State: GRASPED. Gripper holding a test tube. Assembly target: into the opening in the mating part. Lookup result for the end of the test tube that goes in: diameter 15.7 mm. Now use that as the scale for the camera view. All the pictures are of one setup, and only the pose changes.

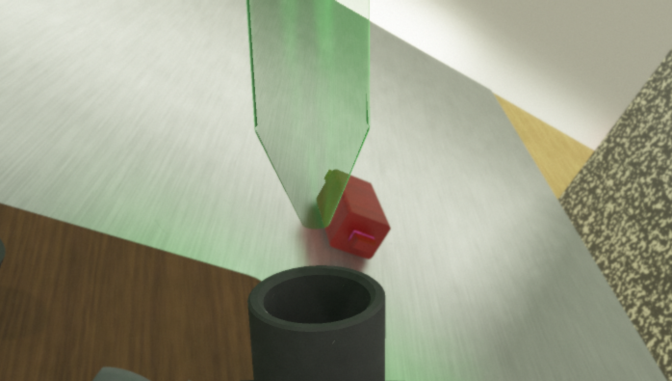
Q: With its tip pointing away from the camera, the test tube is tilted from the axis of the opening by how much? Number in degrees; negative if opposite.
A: 0
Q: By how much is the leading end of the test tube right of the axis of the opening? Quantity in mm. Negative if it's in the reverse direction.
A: 0
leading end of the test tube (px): (315, 223)
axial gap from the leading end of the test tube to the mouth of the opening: 11 mm

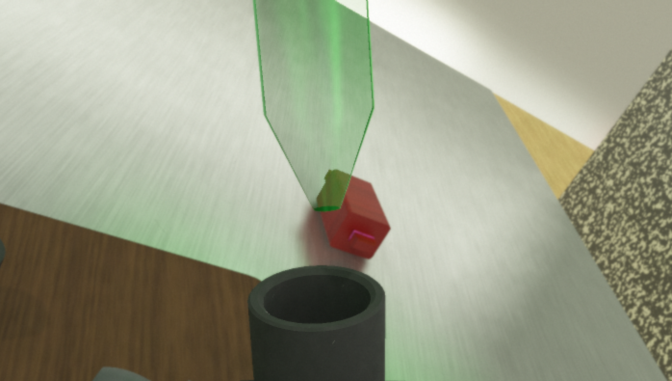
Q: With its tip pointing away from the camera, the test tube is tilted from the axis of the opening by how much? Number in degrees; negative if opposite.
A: -10
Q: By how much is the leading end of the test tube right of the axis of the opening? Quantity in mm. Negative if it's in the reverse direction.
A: 2
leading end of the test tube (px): (326, 208)
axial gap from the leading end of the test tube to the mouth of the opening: 13 mm

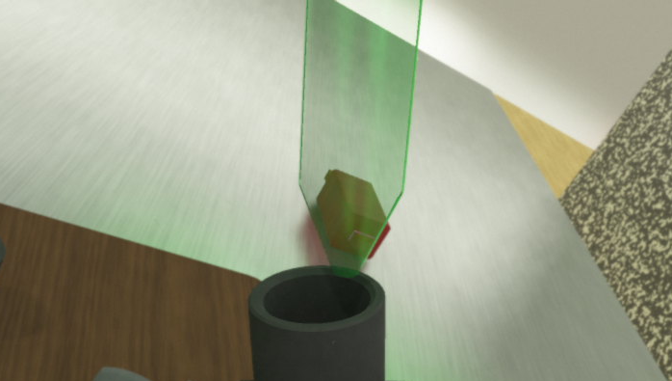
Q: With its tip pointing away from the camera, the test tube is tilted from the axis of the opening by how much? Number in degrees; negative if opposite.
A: -1
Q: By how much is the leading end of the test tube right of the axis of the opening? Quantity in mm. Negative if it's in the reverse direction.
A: 4
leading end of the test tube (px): (345, 272)
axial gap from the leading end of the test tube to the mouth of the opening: 2 mm

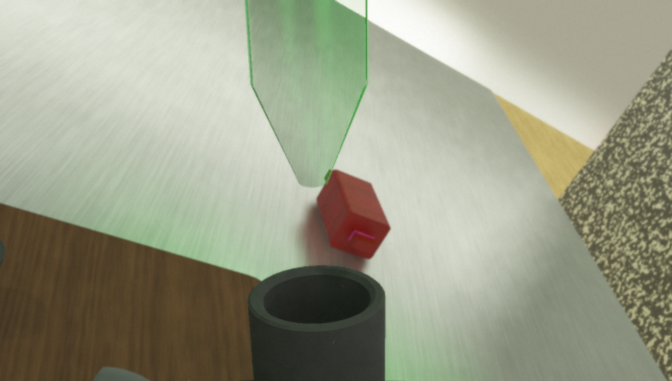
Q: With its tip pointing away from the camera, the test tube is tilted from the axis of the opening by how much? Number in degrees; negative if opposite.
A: 0
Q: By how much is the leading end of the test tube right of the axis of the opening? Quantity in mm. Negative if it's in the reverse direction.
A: 0
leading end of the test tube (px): (313, 182)
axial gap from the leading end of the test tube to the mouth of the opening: 18 mm

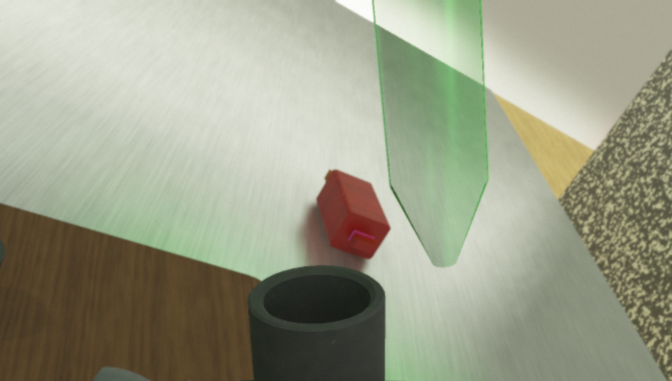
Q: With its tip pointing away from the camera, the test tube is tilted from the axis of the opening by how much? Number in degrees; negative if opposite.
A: -2
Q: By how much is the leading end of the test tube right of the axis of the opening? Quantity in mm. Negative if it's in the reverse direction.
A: 20
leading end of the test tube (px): (444, 262)
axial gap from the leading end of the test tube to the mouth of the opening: 0 mm

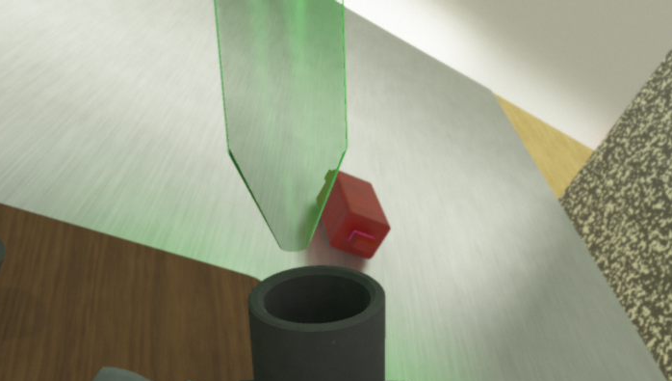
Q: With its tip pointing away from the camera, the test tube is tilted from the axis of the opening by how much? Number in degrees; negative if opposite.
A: -1
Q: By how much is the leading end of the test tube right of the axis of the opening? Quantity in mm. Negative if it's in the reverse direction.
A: -3
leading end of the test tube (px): (294, 246)
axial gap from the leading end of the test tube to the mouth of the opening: 10 mm

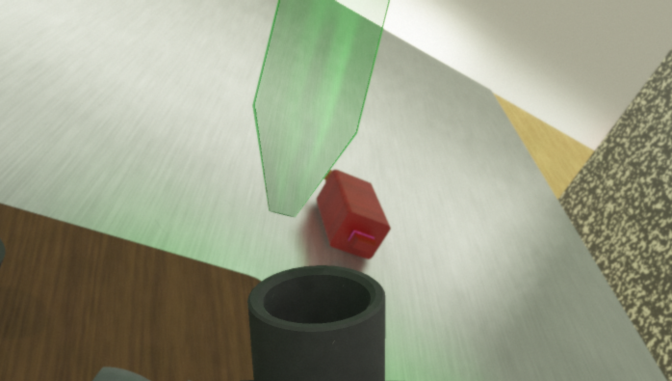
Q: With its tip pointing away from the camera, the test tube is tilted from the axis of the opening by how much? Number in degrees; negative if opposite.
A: -20
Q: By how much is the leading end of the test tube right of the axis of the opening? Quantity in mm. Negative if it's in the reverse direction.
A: -5
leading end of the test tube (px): (282, 214)
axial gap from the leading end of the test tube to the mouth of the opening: 12 mm

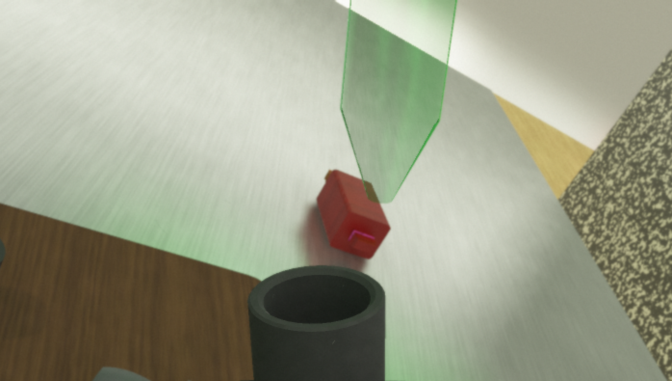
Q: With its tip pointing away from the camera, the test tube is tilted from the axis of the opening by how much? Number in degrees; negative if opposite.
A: -2
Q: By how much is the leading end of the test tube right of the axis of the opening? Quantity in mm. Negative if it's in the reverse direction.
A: 10
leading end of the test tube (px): (380, 199)
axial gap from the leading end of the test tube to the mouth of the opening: 10 mm
